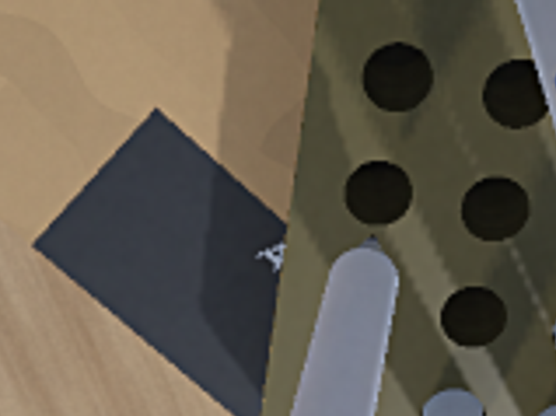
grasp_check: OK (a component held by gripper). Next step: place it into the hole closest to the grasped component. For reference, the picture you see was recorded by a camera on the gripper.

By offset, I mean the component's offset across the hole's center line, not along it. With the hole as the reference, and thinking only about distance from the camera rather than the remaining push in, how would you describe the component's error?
Further from the camera than the target
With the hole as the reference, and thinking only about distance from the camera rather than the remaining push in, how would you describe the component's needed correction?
Closer to the camera
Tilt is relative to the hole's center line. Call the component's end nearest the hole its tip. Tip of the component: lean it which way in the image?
Left
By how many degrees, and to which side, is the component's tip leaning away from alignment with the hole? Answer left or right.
5 degrees, right
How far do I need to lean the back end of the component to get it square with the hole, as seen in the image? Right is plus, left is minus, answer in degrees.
5°
